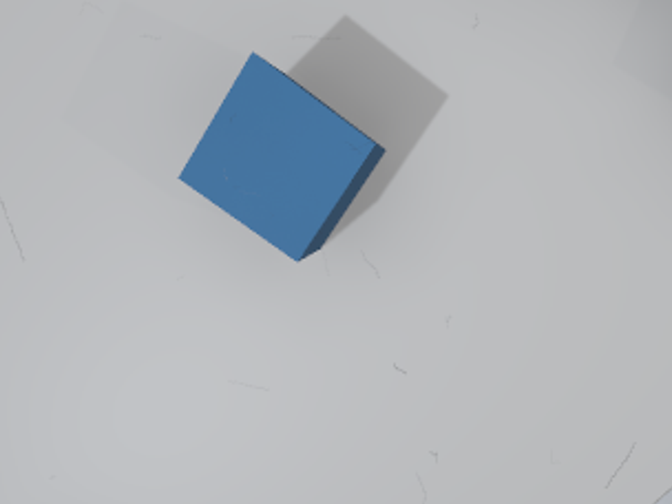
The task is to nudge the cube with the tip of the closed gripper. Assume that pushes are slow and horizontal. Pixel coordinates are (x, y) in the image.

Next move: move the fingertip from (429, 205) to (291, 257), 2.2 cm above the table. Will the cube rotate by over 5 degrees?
Yes
